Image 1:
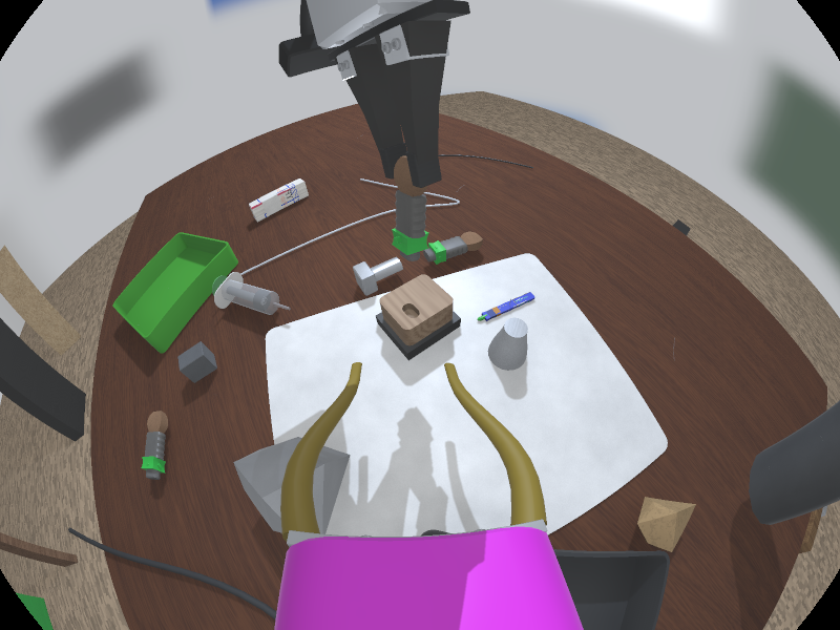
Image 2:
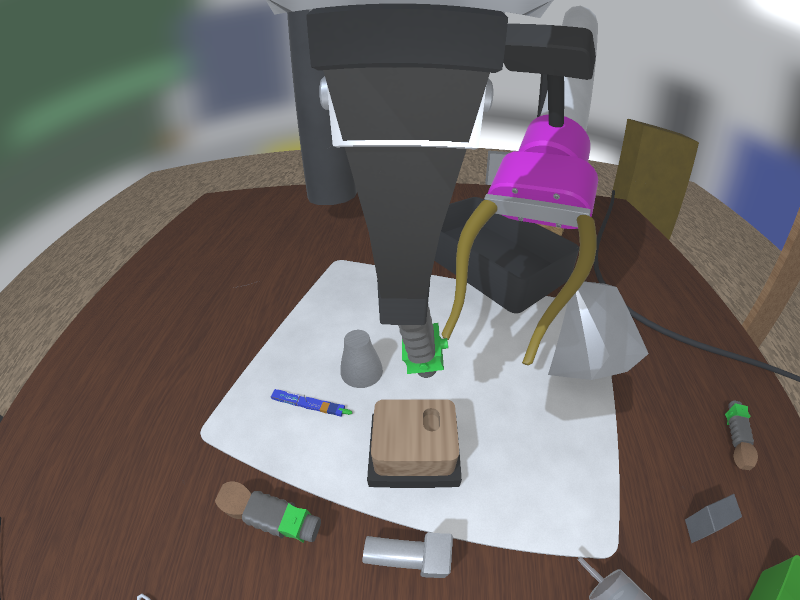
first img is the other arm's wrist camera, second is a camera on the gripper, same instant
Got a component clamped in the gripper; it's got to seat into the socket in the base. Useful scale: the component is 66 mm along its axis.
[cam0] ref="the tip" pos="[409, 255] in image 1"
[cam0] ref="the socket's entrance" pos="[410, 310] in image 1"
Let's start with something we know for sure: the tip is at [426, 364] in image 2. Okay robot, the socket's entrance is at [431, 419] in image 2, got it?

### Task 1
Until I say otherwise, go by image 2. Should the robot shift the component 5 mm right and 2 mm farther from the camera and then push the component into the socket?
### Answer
No. Tilt the component's tail end 10° right and 8° farther from the camera, pivoting on its tip. Then make that move, and guide it straight in.
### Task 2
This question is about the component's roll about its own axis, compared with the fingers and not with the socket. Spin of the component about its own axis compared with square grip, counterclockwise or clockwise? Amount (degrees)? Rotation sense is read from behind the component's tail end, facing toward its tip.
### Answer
1° counterclockwise
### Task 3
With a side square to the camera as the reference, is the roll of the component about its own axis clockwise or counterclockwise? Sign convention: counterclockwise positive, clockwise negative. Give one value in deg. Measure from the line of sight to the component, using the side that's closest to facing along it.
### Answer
-10
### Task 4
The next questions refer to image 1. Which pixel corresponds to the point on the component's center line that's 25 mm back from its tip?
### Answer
[410, 221]
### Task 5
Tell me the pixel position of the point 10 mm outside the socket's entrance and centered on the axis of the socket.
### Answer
[409, 302]
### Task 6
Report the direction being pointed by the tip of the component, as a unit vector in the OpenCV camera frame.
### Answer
[-0.03, 0.76, 0.64]
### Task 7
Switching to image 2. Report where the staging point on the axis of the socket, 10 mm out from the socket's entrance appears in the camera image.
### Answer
[432, 410]
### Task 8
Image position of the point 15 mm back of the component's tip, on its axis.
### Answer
[422, 345]
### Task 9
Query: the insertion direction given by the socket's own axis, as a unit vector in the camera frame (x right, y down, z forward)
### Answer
[0.02, 0.78, 0.63]
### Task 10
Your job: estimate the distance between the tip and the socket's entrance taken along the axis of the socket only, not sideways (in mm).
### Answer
53
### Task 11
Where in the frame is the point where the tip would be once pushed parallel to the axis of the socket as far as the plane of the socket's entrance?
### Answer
[423, 421]
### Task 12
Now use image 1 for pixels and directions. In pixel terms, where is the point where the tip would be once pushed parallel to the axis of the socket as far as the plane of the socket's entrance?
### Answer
[414, 306]
